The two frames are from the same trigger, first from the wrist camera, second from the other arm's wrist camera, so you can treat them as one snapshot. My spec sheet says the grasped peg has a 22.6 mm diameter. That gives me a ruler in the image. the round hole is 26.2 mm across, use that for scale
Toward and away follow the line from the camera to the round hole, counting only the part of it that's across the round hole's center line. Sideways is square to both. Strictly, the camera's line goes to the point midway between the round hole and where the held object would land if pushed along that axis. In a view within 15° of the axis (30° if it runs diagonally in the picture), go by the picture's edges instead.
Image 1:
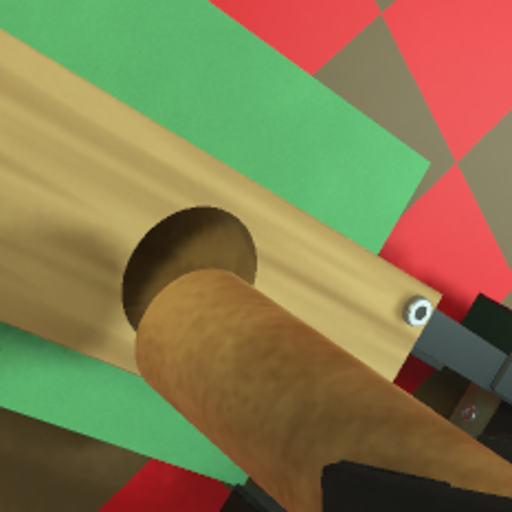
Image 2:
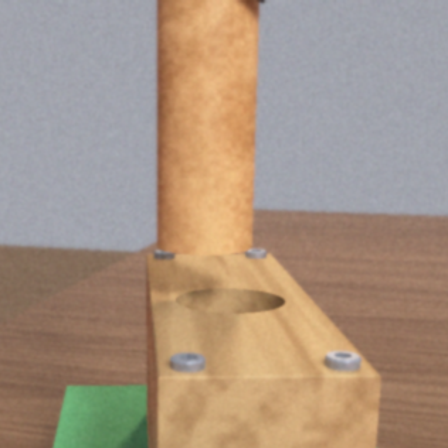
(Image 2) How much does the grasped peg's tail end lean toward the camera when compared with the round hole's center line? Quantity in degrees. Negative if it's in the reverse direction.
1
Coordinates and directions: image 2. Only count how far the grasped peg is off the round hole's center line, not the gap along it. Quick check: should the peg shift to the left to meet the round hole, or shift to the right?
It should shift to the right.
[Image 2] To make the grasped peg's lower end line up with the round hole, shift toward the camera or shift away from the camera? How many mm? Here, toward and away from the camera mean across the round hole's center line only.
Toward, 2.0 mm
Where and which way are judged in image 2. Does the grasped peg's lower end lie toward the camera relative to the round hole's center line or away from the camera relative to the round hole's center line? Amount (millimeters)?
Away, 2.0 mm
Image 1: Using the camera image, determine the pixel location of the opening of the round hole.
(191, 278)
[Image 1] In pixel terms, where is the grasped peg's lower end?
(198, 333)
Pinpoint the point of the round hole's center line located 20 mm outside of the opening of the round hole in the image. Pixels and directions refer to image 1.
(252, 323)
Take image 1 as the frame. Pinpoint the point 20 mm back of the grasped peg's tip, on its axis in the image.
(264, 385)
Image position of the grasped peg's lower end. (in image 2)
(204, 246)
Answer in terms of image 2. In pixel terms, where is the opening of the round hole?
(230, 300)
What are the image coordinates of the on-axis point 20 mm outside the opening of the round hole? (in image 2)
(232, 217)
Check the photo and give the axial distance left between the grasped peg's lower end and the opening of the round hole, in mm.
12.7 mm
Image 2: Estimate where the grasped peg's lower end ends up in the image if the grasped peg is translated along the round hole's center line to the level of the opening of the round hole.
(203, 297)
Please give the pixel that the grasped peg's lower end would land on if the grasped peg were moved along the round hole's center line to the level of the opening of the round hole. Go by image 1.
(161, 304)
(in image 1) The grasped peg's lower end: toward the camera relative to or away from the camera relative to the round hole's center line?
Toward
